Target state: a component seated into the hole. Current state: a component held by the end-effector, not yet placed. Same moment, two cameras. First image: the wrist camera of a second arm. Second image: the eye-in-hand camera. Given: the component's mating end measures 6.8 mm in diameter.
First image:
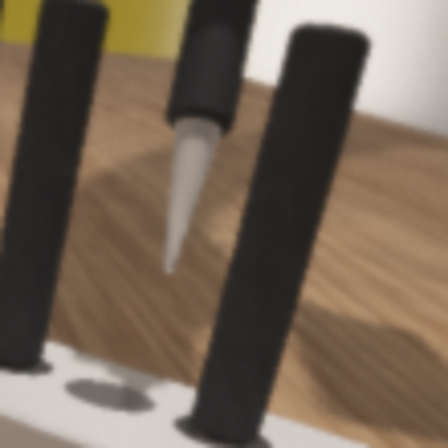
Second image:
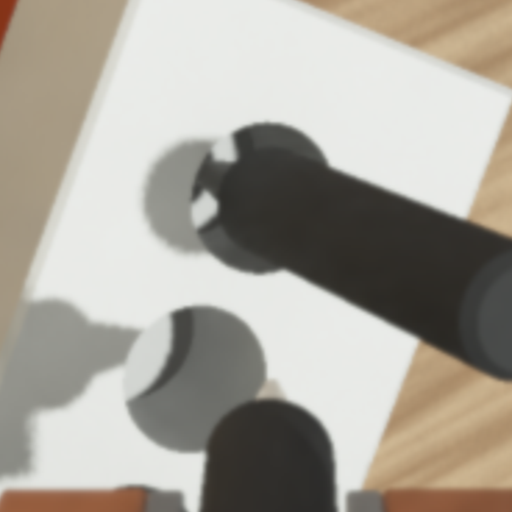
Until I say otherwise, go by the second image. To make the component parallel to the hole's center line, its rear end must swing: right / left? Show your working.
Tip at (272, 385)
30 mm back along its center line: (269, 490)
If it were straight, that would be at (416, 478)
The difference has a component of 136.9 px left
At about 12.44 px/mm, that's 136.9 / 12.44 = 11.0 mm
Its rear end leans asin(11.0 / 30) = 22° that way, so its tip points right
Answer: right

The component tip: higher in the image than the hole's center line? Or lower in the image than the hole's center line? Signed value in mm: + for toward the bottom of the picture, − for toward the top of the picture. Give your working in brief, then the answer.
Tip at (272, 385), hole at (195, 379)
Gap along the axis ≈ 20.2 mm
Pushed straight in, it lands at (195, 335)
Its miss has a component of 44.1 px toward the top of the picture
Scale that way ≈ 10.32 px/mm
Offset = 44.1 / 10.32 = 4.3 mm
Answer: -4.3

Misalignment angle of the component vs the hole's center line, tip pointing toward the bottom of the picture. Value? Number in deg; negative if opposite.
-1

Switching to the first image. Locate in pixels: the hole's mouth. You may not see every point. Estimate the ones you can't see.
(109, 395)

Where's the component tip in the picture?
(168, 270)

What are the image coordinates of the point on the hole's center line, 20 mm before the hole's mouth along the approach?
(138, 266)

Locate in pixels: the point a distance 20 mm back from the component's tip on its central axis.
(195, 138)

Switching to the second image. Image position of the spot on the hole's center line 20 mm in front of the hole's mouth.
(271, 432)

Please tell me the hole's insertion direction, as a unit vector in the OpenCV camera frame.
[-0.37, -0.26, 0.89]

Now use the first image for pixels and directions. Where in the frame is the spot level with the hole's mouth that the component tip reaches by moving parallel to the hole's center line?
(137, 401)

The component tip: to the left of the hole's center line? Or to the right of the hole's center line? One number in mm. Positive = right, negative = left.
4.3

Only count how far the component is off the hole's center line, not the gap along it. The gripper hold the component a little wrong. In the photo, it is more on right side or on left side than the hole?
Right side
